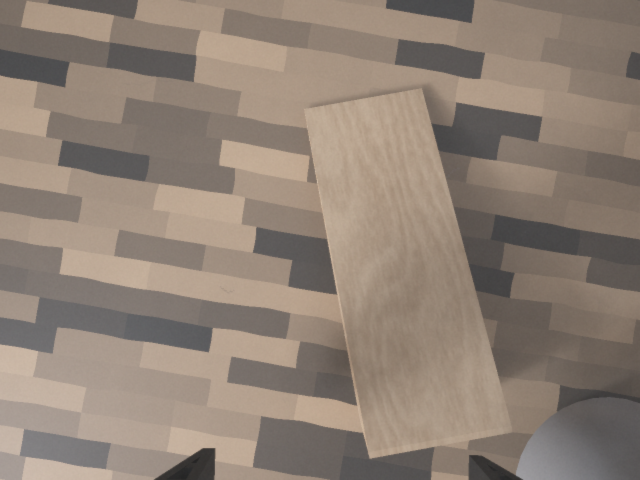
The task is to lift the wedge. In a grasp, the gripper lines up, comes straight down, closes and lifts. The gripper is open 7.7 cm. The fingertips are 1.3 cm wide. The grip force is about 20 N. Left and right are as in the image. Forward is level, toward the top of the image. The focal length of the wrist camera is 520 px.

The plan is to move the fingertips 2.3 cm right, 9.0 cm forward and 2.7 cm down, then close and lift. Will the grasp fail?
No.

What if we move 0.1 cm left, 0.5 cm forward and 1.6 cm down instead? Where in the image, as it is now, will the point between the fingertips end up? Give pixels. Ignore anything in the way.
[336, 437]

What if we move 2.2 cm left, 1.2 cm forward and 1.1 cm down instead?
[273, 421]

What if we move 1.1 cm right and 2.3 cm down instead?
[370, 442]
